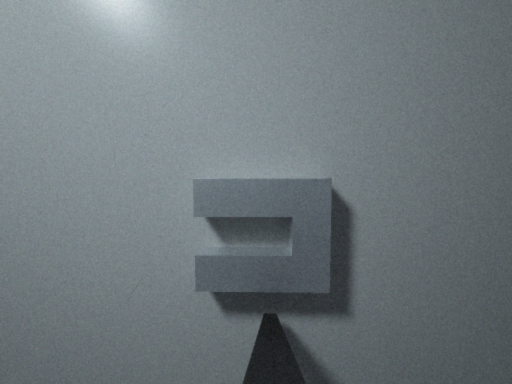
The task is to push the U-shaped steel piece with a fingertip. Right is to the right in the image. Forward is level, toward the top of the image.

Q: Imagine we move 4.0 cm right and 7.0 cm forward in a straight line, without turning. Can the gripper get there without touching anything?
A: No.
